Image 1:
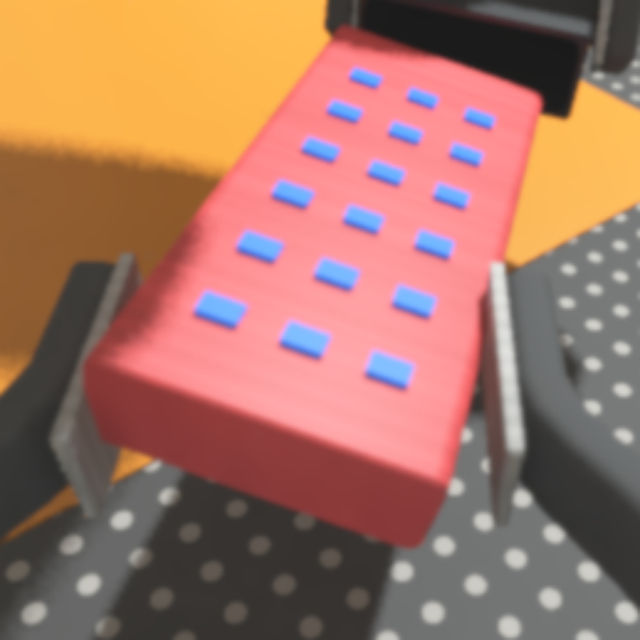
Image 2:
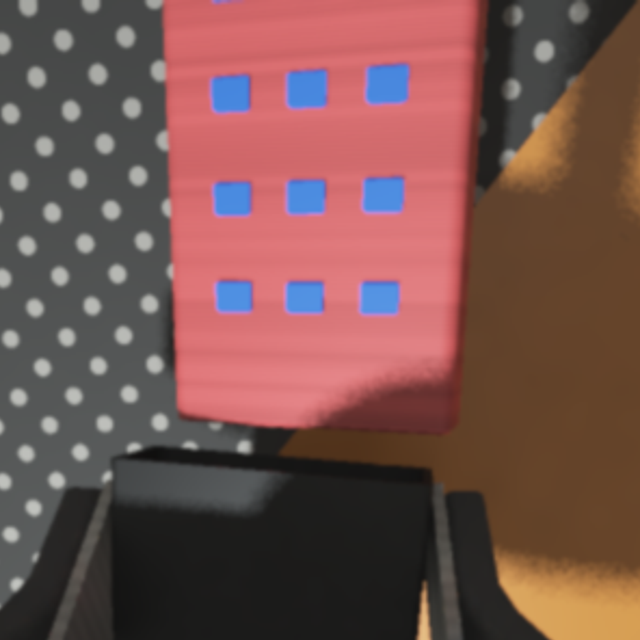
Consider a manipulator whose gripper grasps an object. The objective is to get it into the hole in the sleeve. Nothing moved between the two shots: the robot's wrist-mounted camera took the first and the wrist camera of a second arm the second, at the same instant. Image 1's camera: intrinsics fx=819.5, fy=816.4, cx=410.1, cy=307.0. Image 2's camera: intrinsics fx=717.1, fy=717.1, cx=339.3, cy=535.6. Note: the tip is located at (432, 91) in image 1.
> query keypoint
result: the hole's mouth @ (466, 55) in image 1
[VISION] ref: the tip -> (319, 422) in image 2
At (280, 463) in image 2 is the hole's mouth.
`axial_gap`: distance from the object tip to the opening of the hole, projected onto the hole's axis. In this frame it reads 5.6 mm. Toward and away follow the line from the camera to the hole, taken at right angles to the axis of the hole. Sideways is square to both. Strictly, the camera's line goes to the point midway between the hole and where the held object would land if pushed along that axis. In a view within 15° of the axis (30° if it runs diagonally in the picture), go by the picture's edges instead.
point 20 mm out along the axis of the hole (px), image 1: (439, 107)
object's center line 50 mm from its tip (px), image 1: (358, 247)
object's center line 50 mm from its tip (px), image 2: (325, 28)
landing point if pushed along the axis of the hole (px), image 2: (316, 461)
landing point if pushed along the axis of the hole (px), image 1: (439, 78)
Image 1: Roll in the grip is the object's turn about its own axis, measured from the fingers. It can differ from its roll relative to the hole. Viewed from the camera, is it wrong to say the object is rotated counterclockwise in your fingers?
Yes
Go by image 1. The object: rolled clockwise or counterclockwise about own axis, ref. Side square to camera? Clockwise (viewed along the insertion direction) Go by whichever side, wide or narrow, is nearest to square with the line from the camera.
counterclockwise
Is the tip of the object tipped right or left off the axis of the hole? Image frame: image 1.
left
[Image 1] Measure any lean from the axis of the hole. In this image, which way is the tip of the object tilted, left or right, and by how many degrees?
Left, 1.5 degrees
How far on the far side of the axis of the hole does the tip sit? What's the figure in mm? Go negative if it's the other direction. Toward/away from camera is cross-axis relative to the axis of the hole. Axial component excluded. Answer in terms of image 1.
+7
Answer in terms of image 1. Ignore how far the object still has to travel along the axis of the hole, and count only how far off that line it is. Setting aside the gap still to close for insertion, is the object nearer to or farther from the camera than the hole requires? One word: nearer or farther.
farther
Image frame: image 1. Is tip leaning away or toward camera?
away
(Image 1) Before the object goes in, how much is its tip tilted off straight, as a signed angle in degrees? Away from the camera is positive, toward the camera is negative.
+2.9°
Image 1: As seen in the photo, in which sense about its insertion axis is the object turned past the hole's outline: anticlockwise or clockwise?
clockwise
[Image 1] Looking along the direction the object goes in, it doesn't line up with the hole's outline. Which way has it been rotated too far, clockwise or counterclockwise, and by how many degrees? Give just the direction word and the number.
clockwise 8.7
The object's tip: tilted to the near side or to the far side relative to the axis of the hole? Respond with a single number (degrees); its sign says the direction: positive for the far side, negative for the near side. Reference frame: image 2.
+1.9
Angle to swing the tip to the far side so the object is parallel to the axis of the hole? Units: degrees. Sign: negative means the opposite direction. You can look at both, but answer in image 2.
-1.9
